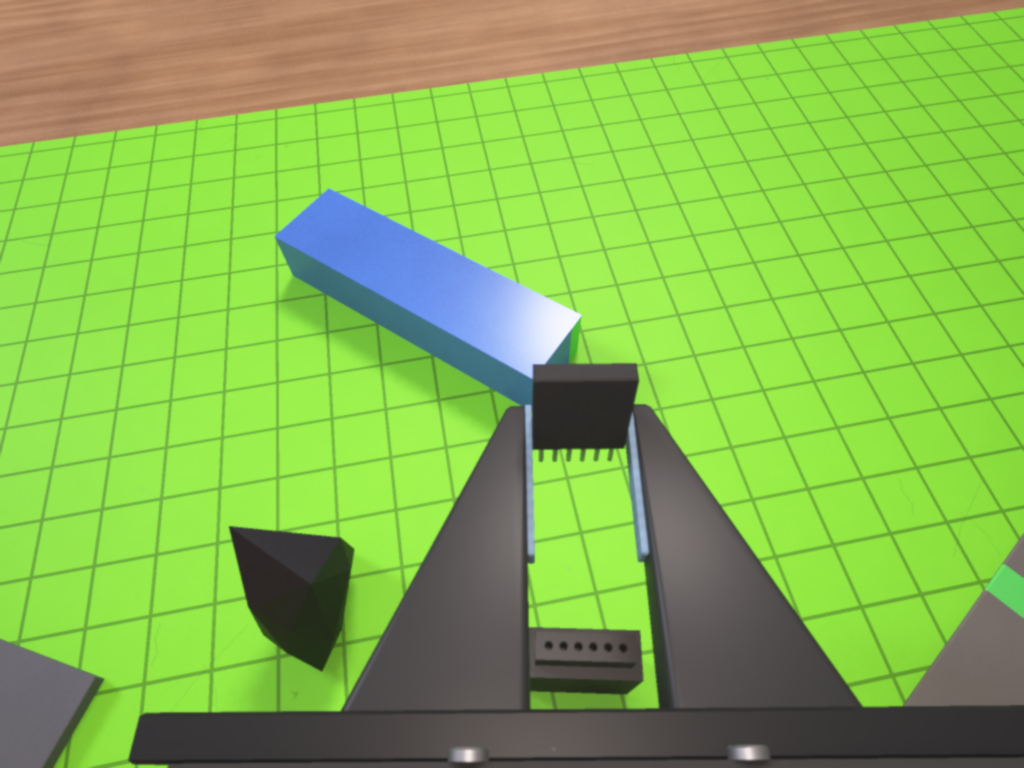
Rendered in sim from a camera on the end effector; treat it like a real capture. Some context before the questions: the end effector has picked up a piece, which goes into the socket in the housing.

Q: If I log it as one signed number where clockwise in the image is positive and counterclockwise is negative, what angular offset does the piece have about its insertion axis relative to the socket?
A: -2°

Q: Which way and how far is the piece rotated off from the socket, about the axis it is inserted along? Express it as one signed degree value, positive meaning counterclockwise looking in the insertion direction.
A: +2°

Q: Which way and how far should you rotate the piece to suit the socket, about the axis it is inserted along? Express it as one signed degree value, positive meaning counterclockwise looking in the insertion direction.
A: -2°

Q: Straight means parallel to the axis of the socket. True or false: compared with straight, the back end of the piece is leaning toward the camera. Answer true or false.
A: false

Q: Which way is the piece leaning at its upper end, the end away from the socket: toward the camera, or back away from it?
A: Back away from it

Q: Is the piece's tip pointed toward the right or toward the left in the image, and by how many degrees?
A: Toward the right, 2°

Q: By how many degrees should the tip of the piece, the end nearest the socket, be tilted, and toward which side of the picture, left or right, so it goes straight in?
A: 2° to the left

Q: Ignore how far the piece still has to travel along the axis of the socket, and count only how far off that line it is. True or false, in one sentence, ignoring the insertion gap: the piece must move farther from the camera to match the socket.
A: False, it must not move farther from the camera.

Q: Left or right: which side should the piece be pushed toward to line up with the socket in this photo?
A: right

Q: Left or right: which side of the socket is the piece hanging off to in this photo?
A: left
